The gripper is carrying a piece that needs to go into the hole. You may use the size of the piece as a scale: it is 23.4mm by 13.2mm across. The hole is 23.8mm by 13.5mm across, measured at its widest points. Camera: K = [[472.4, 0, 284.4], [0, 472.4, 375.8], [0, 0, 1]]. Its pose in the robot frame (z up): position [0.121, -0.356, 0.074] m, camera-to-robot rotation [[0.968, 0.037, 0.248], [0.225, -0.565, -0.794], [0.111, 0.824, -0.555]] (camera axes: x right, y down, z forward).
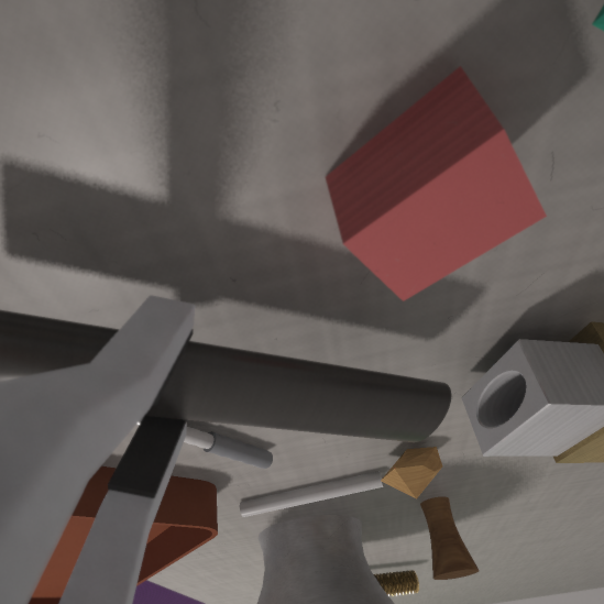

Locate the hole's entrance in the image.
(499, 400)
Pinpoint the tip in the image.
(427, 413)
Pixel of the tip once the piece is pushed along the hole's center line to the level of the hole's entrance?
(504, 414)
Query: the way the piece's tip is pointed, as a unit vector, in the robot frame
[0.99, -0.17, 0.00]
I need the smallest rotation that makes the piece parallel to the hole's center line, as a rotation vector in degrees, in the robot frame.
[0, 0, 10]
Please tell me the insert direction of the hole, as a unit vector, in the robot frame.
[1.00, 0.00, 0.00]
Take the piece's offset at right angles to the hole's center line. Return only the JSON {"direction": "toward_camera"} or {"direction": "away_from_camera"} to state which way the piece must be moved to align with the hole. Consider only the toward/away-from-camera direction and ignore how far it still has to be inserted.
{"direction": "away_from_camera"}
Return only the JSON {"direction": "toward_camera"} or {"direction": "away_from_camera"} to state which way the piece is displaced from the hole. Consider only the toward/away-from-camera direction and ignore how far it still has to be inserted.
{"direction": "toward_camera"}
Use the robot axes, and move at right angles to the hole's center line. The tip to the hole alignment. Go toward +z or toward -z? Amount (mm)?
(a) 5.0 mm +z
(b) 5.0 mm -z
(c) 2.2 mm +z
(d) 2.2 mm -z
b
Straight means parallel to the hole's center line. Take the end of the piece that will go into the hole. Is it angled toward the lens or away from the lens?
Away from the lens
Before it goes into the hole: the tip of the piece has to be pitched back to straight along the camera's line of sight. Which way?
Toward the lens
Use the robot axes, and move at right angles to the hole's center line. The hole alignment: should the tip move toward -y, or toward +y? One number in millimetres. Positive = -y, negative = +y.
-0.4
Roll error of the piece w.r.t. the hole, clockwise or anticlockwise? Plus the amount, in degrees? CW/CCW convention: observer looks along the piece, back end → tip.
7.5° anticlockwise
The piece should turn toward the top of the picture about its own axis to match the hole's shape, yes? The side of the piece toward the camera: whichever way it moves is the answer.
No
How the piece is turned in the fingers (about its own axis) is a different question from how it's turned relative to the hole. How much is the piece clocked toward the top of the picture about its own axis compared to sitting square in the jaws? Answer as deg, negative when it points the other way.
-10.8
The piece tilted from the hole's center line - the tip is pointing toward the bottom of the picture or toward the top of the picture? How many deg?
5.3° down
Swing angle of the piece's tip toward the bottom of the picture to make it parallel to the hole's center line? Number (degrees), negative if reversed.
-5.3
